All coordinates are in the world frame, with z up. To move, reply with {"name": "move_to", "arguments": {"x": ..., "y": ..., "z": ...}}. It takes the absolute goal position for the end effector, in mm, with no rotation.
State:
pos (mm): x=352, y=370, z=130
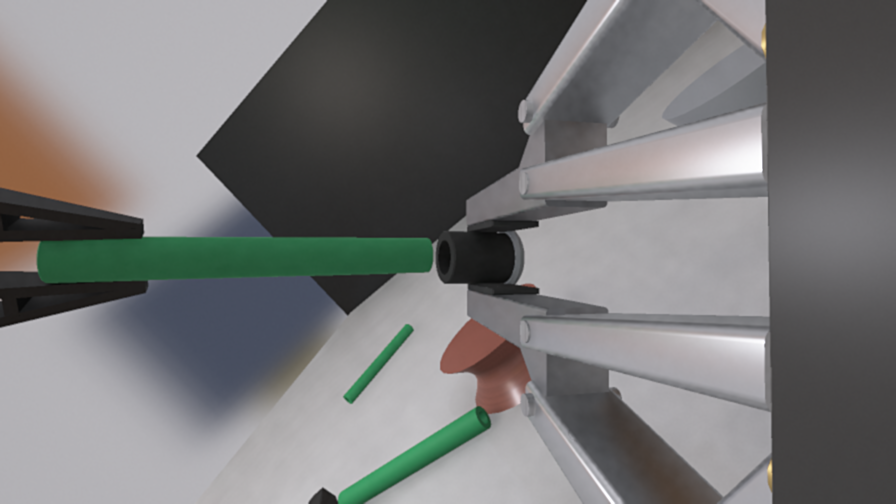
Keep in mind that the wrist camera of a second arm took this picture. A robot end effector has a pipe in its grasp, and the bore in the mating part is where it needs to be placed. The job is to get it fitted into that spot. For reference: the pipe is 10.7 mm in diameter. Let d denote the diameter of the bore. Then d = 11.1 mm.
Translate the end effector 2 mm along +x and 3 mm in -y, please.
{"name": "move_to", "arguments": {"x": 354, "y": 367, "z": 130}}
